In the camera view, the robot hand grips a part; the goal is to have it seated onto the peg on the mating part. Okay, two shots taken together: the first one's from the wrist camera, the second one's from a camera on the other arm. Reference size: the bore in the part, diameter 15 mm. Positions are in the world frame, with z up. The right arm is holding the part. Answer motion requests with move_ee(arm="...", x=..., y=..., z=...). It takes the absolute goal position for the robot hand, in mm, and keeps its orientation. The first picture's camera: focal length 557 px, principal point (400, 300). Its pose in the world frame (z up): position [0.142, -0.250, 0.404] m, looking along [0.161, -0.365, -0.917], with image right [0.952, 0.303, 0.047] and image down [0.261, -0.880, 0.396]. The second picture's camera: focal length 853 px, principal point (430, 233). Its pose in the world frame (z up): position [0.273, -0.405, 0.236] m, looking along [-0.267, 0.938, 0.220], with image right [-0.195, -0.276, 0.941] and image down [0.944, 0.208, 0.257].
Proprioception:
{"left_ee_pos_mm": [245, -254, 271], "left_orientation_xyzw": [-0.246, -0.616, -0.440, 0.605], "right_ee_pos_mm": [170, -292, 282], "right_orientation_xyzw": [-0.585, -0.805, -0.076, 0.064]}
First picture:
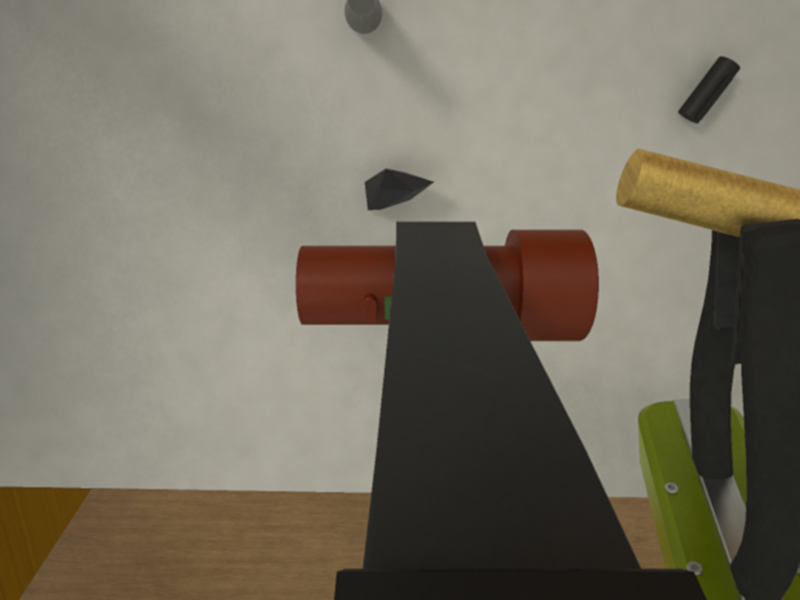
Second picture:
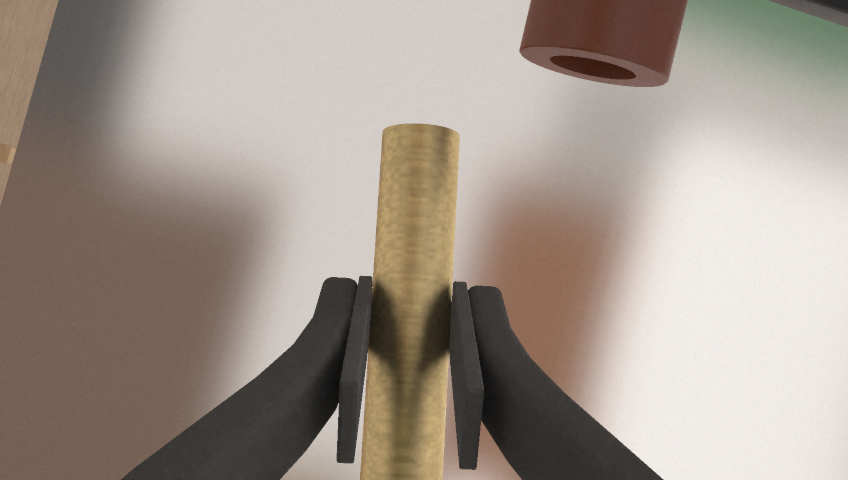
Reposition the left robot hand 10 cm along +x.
move_ee(arm="left", x=345, y=-254, z=271)
